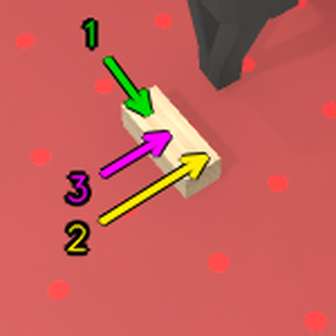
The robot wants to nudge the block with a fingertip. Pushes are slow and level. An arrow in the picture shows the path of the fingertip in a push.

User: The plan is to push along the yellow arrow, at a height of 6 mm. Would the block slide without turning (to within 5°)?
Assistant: No.
